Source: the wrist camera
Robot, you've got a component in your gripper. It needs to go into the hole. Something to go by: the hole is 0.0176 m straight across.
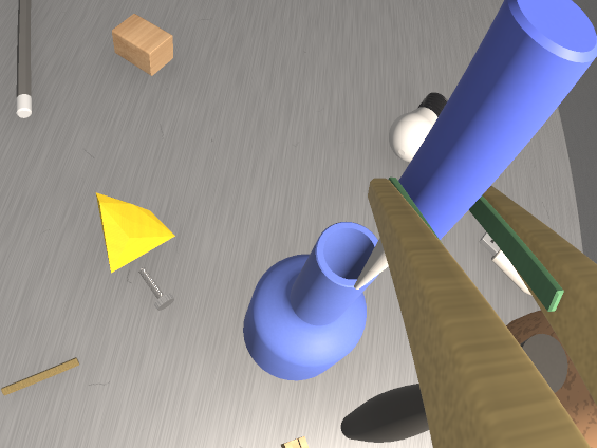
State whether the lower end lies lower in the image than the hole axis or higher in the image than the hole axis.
Lower

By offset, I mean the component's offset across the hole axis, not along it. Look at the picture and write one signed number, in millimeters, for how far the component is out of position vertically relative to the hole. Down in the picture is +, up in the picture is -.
+11.1 mm
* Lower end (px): (357, 286)
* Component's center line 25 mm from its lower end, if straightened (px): (383, 255)
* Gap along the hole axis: 0.1 mm
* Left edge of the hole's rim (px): (323, 254)
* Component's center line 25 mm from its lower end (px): (383, 255)
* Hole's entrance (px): (350, 253)
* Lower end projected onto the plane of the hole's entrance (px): (356, 286)
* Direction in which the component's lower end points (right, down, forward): [0.00, 0.49, 0.87]

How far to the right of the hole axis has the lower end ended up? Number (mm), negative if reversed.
+0.8

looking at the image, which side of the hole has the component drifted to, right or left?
right
